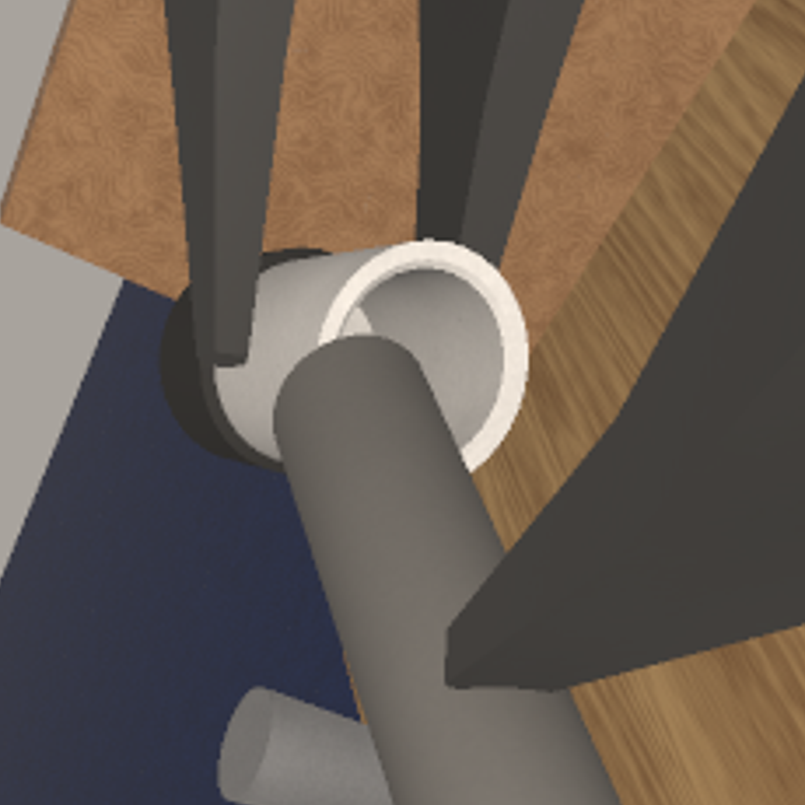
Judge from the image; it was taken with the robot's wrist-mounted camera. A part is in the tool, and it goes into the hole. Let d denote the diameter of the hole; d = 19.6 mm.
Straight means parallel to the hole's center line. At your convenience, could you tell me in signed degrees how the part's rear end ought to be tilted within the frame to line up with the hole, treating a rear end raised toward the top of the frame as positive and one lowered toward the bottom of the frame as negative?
+28°
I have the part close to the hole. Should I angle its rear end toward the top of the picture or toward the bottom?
Top
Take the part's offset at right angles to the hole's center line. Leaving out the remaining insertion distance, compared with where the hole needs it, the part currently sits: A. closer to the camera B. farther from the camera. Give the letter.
A
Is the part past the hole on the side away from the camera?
No
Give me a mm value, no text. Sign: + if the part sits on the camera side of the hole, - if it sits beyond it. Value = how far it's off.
10.2
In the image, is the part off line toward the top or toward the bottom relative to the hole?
Toward the bottom
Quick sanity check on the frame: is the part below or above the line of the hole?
Below
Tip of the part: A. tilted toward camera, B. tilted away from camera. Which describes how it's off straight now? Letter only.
B
